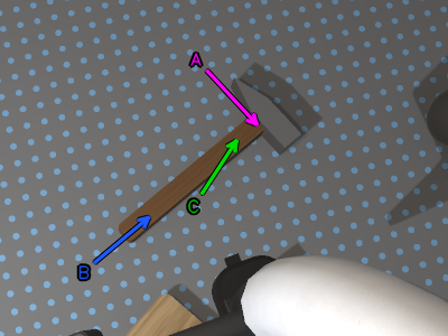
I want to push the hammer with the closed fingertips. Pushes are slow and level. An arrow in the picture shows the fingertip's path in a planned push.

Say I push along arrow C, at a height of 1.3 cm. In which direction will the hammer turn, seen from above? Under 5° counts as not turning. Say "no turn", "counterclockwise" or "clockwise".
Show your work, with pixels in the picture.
The push goes from (202, 193) to (236, 141).
In the picture, it goes mostly up.
The center of mass is at (258, 126).
The push's line passes left of the center of mass.
Pushing up, left of the center of mass, turns it clockwise.
Answer: clockwise
